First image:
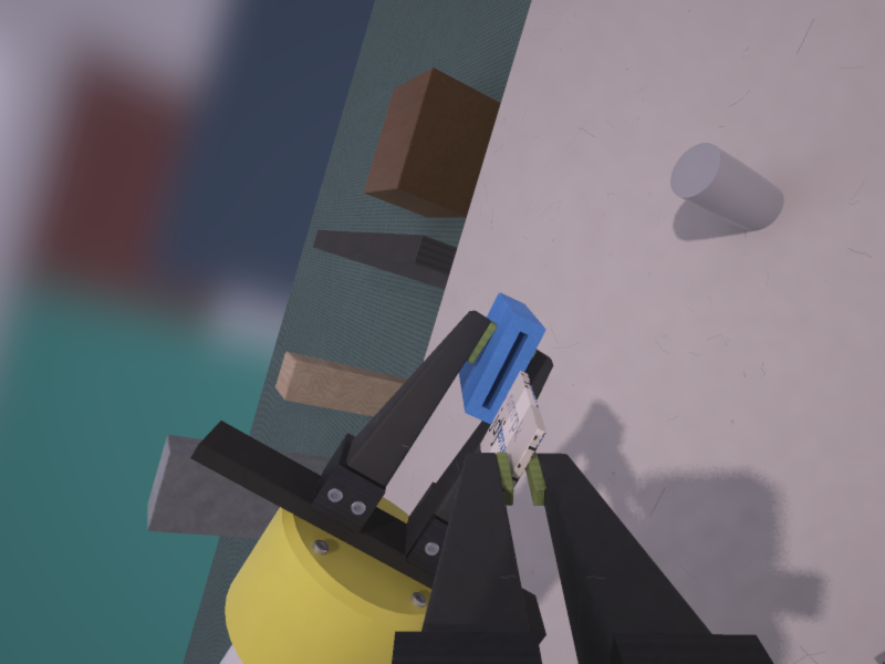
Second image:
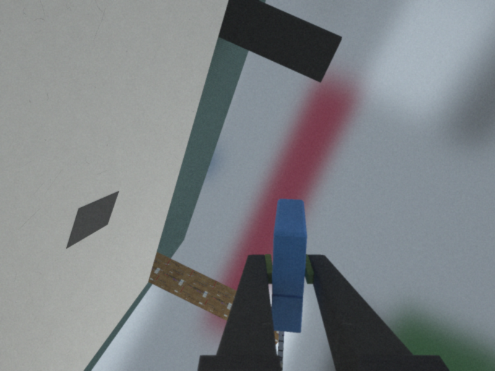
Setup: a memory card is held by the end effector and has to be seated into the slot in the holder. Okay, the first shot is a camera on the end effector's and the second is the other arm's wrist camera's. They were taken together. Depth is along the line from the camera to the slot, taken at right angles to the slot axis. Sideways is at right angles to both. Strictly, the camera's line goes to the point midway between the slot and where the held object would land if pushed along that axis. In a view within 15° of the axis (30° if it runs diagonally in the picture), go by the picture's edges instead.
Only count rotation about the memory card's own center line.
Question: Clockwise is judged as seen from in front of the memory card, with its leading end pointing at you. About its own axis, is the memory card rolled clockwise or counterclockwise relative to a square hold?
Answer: Counterclockwise
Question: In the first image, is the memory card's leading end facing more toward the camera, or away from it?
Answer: Away
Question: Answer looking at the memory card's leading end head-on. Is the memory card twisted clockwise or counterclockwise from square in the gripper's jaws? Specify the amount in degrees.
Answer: 25° counterclockwise
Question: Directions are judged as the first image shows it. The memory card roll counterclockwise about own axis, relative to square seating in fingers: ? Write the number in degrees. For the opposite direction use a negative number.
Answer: -25
